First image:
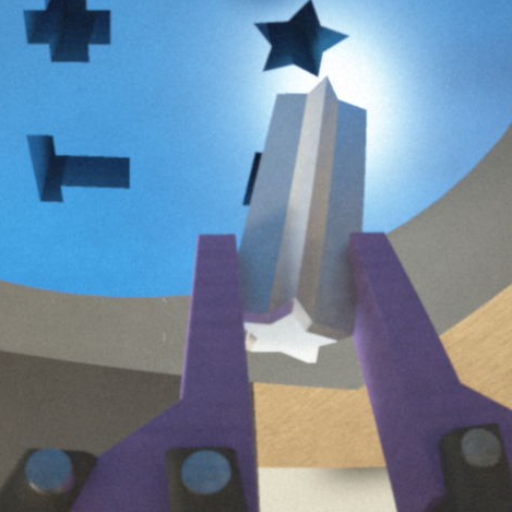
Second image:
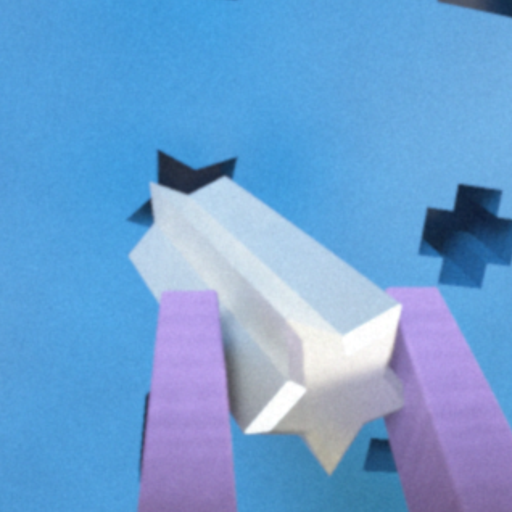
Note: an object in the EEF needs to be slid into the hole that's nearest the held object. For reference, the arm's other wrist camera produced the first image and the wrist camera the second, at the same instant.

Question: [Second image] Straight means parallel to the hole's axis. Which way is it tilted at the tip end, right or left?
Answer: left
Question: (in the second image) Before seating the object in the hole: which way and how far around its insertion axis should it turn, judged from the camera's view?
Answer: clockwise 7°
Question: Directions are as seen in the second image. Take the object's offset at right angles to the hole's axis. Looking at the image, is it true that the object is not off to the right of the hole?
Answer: Yes
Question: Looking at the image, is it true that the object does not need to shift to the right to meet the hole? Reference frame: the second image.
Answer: No
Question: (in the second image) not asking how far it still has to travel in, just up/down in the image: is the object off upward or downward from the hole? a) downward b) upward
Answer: b
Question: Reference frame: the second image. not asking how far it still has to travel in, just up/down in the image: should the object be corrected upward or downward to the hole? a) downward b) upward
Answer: a
